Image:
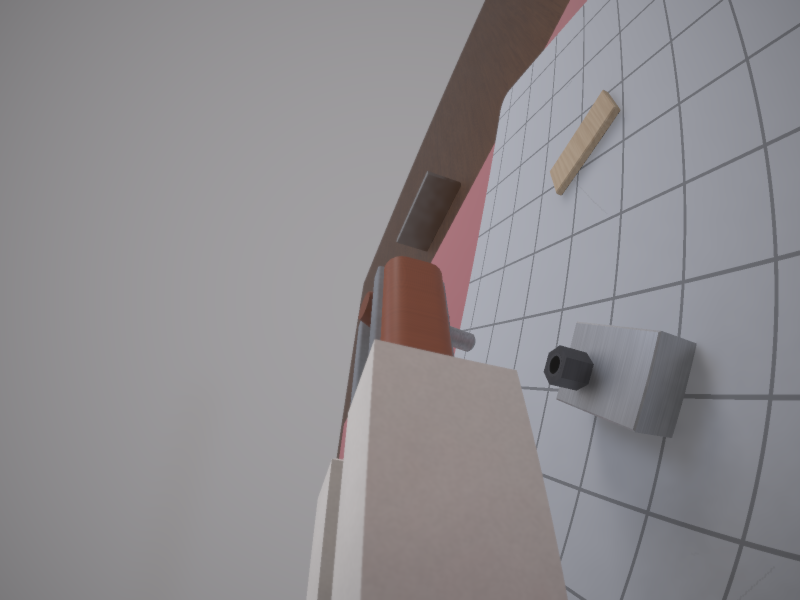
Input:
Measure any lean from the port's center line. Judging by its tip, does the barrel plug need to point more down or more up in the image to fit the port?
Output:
up

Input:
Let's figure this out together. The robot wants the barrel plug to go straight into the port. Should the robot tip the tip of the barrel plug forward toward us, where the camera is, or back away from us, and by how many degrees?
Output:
Forward toward us, 4 degrees.

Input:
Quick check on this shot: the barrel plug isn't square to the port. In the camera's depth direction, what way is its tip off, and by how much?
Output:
Away from the camera, 4°
